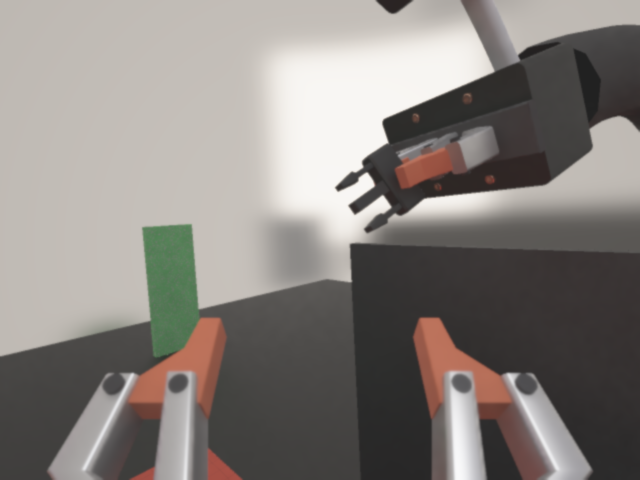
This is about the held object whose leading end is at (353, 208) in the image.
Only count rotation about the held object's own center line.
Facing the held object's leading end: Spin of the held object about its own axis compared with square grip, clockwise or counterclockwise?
Counterclockwise
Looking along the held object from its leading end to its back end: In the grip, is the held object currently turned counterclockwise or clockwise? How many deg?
Counterclockwise, 16°
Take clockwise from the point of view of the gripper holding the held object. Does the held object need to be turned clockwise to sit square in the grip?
No
